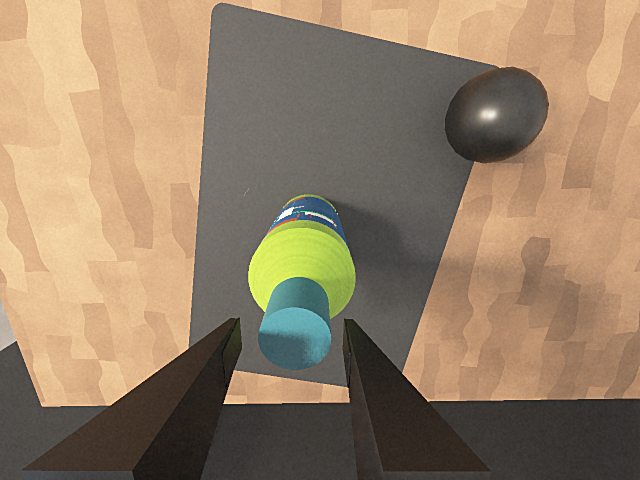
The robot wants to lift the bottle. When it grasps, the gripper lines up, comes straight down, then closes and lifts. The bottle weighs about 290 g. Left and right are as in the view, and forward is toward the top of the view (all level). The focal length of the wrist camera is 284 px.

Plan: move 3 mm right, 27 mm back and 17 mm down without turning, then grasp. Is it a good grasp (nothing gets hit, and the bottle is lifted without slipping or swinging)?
No.

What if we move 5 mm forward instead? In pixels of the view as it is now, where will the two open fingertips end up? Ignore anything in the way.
[240, 322] and [343, 323]

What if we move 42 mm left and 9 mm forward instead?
[136, 313] and [241, 314]

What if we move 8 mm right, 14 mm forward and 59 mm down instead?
[276, 254] and [348, 254]

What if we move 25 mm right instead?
[299, 332] and [401, 333]

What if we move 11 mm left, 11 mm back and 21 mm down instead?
[230, 326] and [316, 327]

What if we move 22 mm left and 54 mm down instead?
[228, 278] and [299, 279]

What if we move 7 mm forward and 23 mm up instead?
[221, 356] and [349, 356]

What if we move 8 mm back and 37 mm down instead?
[259, 304] and [336, 305]
